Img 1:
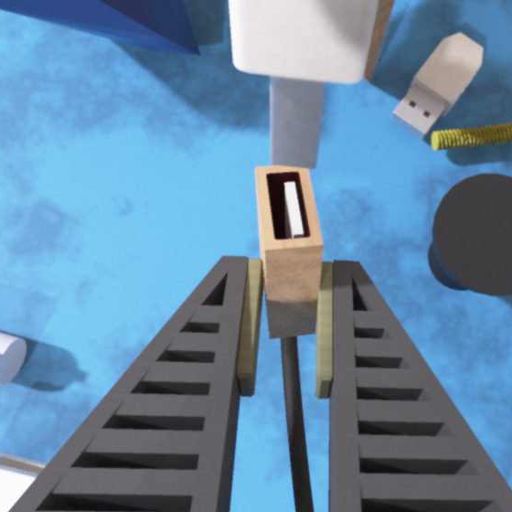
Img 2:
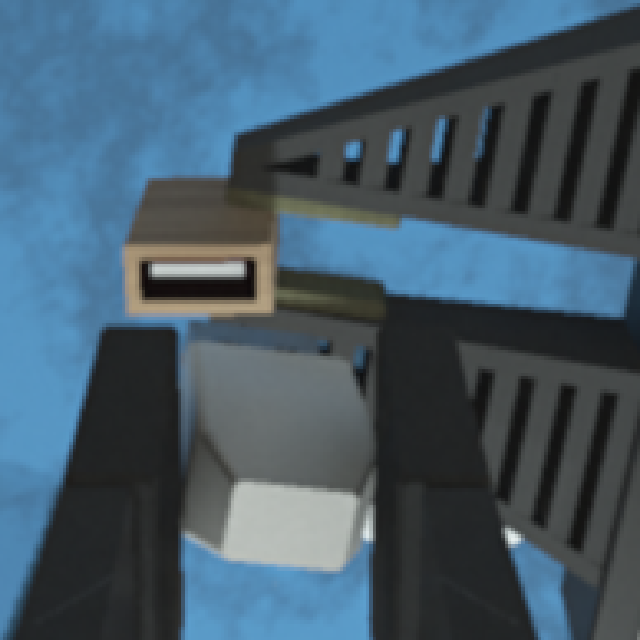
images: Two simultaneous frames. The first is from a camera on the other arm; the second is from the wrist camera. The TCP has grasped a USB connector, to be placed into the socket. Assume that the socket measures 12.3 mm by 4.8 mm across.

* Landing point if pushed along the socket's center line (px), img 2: (257, 276)
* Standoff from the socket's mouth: 19.1 mm
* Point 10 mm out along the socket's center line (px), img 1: (287, 148)
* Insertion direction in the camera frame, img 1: [-0.07, 0.59, 0.81]
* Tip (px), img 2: (248, 348)
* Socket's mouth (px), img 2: (198, 280)

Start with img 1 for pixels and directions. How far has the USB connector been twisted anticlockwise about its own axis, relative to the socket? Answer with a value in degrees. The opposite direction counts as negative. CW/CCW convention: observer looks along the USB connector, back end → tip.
-12

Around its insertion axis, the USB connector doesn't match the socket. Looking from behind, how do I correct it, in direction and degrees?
Counter-clockwise by 12°

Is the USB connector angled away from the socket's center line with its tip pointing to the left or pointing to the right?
Left

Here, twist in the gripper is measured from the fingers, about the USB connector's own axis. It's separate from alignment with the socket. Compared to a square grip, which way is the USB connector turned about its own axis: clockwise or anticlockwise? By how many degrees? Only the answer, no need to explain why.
Clockwise, 10°
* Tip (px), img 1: (297, 122)
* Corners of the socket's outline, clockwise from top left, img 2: (137, 259), (256, 257), (258, 301), (140, 302)

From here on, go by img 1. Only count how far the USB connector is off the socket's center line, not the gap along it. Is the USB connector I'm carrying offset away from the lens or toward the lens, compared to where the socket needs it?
It's offset toward the lens.
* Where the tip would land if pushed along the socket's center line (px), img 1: (295, 238)

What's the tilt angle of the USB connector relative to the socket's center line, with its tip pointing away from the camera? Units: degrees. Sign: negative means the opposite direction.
8

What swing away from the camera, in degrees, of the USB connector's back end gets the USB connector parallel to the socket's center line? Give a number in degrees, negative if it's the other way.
8
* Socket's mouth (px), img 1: (287, 203)
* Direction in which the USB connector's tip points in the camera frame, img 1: [-0.10, 0.47, 0.88]
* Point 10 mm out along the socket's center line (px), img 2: (189, 316)
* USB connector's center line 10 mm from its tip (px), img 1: (303, 41)

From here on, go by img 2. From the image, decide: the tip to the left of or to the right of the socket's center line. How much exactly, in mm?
Right, 6.0 mm
